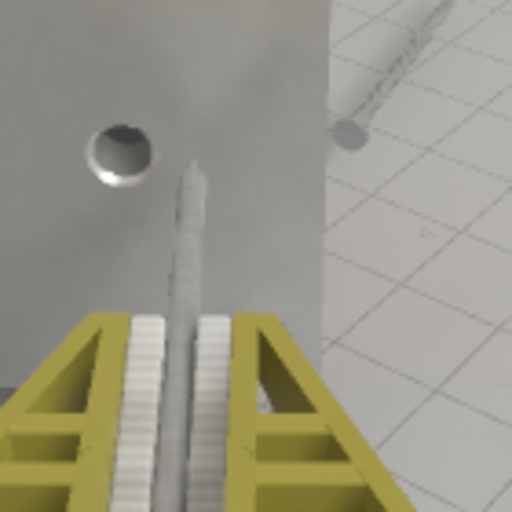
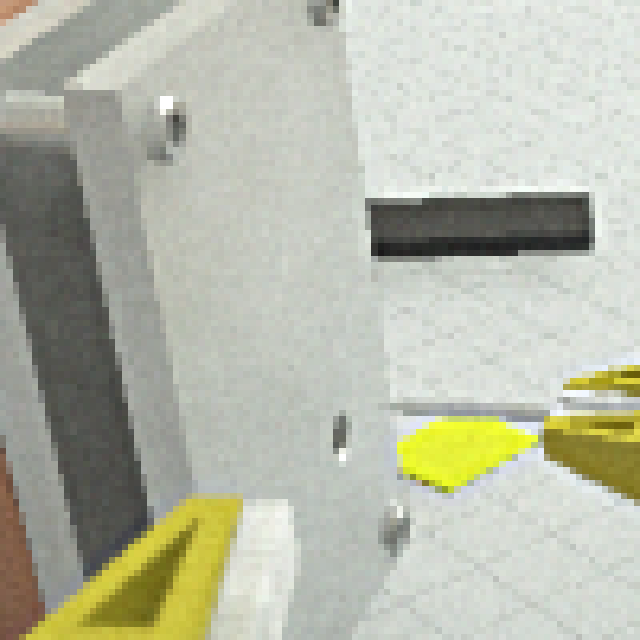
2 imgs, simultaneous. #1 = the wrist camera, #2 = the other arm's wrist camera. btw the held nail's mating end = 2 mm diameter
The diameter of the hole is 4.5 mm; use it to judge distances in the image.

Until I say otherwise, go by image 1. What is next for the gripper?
Move the held nail 5 mm to the left and 2 mm away from the viewer. Then slide it straight in.
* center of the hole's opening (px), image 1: [122, 155]
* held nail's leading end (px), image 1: [194, 161]
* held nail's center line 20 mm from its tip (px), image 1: [182, 327]
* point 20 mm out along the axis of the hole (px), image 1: [98, 321]
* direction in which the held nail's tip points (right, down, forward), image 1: [-0.01, -0.61, 0.79]
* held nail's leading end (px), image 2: [382, 405]
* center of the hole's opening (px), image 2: [341, 438]
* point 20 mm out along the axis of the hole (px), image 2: [512, 452]
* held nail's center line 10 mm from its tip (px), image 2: [465, 409]
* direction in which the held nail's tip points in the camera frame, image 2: [-0.98, -0.06, 0.20]
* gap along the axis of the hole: 3 mm
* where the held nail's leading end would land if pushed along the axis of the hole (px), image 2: [357, 403]
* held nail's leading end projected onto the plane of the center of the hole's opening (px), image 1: [195, 139]
